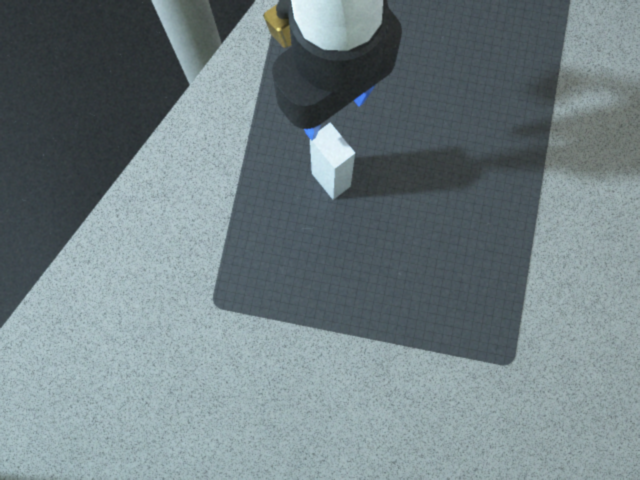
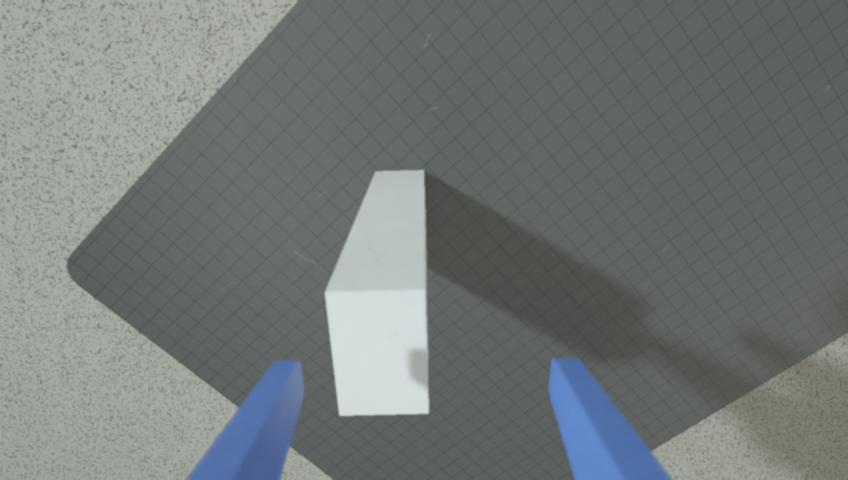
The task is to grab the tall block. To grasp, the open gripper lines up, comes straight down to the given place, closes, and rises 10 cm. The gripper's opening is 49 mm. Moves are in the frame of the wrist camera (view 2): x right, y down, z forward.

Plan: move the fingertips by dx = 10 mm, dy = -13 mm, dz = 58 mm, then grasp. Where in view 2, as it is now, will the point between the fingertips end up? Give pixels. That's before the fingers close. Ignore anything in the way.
(457, 283)

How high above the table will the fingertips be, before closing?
94 mm

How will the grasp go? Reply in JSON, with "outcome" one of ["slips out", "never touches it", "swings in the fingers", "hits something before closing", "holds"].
{"outcome": "hits something before closing"}

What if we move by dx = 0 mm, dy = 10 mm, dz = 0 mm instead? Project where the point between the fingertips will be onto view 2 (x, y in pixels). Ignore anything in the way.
(426, 423)

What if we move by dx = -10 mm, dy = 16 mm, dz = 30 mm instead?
(388, 401)
